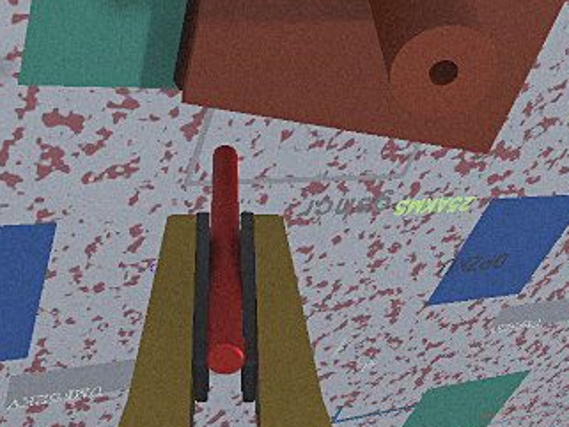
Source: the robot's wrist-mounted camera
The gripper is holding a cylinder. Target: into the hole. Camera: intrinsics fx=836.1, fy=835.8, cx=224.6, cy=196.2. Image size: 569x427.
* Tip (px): (225, 155)
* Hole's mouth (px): (443, 73)
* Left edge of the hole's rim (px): (428, 75)
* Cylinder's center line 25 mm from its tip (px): (225, 226)
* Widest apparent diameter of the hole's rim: 31 px
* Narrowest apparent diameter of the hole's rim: 24 px
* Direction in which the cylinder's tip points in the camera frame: [0.00, -0.44, 0.90]
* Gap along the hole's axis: 0.6 mm
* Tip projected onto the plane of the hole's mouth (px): (225, 153)
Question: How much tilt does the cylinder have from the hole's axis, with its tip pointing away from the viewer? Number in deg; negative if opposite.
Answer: 14
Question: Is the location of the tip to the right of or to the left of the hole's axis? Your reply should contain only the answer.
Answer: Left
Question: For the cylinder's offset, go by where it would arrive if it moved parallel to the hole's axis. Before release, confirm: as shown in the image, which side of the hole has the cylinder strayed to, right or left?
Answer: Left
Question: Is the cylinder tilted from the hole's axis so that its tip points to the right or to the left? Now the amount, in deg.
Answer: 3° left
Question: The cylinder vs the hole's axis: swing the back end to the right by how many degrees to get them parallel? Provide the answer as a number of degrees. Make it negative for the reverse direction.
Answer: -3
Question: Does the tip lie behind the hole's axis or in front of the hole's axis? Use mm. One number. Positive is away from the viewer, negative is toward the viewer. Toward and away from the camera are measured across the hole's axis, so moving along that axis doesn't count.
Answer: 9.0
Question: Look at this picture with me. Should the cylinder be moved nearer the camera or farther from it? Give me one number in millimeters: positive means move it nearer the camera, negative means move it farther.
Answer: +9.0 mm
